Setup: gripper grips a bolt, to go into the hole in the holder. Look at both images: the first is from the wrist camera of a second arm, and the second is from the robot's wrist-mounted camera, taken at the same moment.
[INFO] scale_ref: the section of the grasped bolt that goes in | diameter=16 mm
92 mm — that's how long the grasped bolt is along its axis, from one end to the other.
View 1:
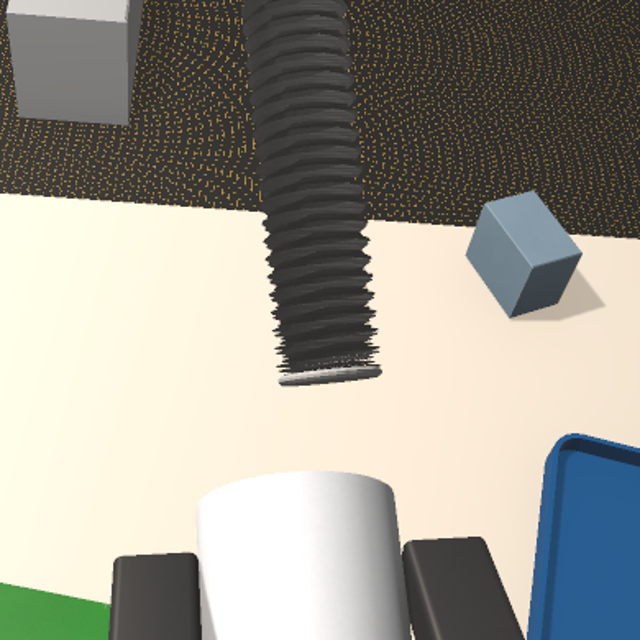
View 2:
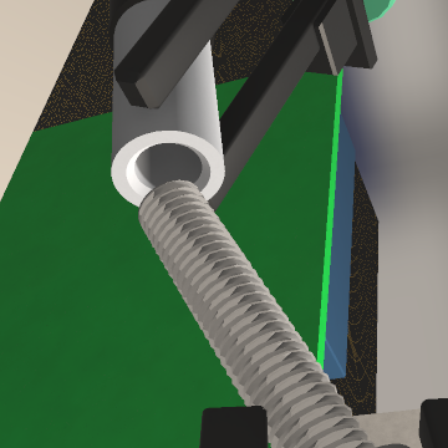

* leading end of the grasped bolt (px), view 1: [330, 381]
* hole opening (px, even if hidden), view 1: [294, 504]
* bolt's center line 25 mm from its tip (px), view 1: [313, 213]
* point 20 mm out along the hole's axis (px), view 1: [284, 377]
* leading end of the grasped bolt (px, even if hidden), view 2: [169, 206]
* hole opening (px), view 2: [168, 173]
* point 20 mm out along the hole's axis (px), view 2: [171, 232]
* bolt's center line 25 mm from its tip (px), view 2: [214, 277]
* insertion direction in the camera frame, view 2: [-0.13, -0.75, 0.64]
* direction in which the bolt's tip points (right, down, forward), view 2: [-0.47, -0.63, 0.61]
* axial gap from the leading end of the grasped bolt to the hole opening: 18.0 mm
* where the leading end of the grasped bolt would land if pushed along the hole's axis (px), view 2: [166, 153]
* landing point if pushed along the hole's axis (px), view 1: [342, 497]
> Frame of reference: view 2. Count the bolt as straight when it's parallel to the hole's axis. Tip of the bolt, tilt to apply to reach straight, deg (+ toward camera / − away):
5°
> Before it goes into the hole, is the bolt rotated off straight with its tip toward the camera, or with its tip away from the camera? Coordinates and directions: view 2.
It's rotated with its tip away from the camera.
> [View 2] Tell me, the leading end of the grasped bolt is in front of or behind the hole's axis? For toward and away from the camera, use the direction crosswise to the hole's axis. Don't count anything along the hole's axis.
in front
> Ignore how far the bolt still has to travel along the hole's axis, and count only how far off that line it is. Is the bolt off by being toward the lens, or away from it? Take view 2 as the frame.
Toward the lens, 6.9 mm.
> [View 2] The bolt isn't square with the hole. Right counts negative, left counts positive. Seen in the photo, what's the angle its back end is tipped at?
-20°
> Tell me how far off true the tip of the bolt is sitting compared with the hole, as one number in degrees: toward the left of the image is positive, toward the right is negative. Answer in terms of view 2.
20°
